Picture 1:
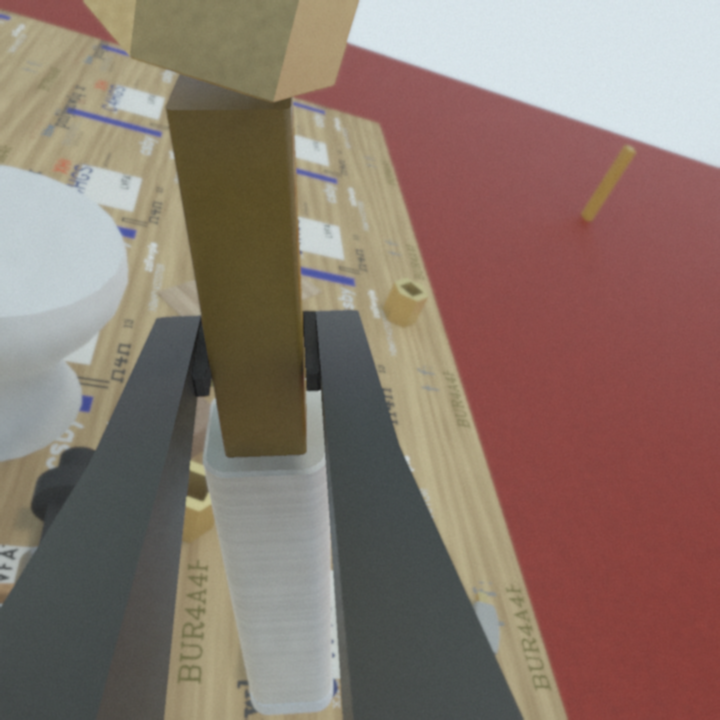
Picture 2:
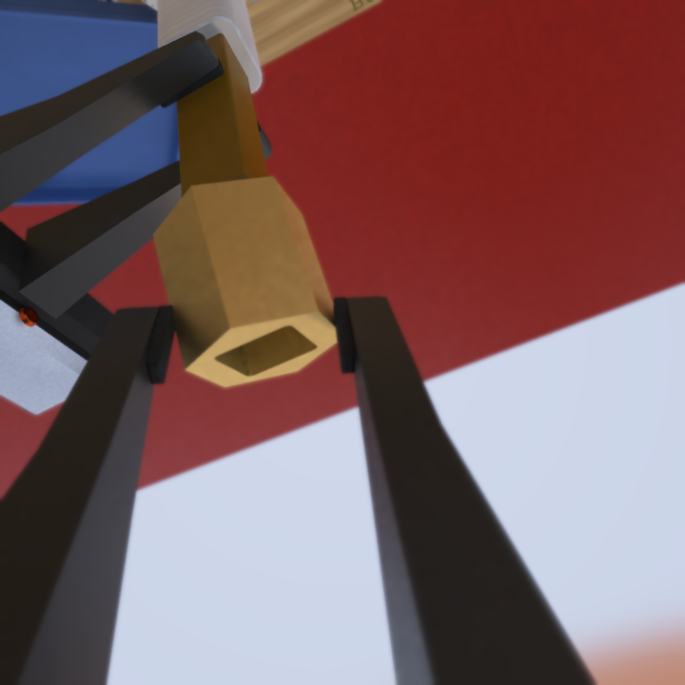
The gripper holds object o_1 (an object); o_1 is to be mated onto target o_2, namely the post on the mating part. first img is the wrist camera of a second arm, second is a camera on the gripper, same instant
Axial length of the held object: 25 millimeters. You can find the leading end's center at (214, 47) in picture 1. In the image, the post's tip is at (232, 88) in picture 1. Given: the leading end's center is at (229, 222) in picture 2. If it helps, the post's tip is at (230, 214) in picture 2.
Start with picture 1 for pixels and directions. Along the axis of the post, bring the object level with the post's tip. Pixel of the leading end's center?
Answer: (219, 87)
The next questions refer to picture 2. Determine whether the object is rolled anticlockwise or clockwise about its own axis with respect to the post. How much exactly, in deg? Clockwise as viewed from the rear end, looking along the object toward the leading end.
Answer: 0 degrees
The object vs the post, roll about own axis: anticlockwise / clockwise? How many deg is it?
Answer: 0 degrees
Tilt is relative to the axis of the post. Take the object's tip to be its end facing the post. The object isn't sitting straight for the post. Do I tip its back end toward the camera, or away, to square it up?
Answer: Toward
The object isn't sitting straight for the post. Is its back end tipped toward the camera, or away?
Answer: Away
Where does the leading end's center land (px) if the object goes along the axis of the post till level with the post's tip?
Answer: (227, 208)
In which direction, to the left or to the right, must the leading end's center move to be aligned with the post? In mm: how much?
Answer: right, 0.3 mm
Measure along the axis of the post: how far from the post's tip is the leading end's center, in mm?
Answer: 4.0 mm
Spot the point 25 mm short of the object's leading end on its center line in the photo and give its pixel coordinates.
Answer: (267, 351)
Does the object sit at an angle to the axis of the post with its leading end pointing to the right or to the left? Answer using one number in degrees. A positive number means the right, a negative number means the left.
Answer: -8
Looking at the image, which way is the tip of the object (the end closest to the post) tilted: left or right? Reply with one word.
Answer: left
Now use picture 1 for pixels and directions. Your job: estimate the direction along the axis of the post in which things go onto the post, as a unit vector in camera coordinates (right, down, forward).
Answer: [-0.02, 0.76, 0.65]
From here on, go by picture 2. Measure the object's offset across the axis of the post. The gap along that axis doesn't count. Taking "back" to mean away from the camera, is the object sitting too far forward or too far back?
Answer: too far forward
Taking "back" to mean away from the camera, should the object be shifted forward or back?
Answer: back
